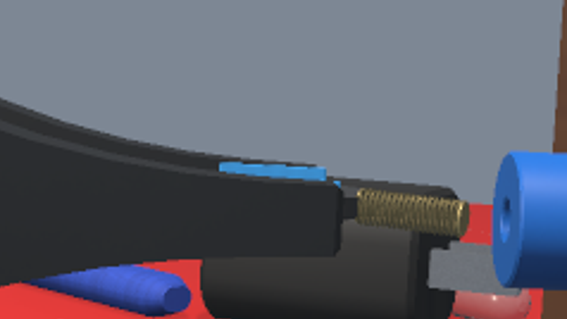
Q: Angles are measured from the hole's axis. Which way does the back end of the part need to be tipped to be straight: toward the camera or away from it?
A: The back end needs to be tipped toward the camera.
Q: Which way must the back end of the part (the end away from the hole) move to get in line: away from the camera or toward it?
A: Toward it
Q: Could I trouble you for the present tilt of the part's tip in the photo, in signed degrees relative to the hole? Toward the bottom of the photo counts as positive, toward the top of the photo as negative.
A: +4°
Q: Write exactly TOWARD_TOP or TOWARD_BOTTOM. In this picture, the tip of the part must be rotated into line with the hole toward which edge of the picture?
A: TOWARD_TOP
